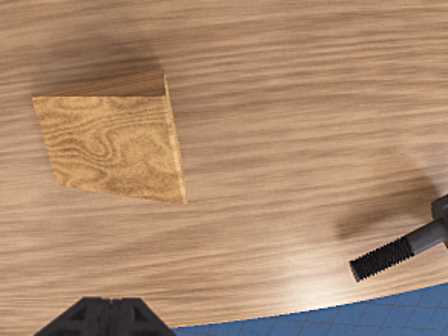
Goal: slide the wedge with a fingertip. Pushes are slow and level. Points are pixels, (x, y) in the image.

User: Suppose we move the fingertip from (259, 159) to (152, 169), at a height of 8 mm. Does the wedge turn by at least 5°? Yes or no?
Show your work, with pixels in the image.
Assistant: In the image, it goes mostly left.
The center of mass is at (125, 136). Projected to the push's height, it's at (126, 130).
The push's line passes below the center of mass.
Pushing left, below the center of mass, turns it clockwise.
Answer: Yes
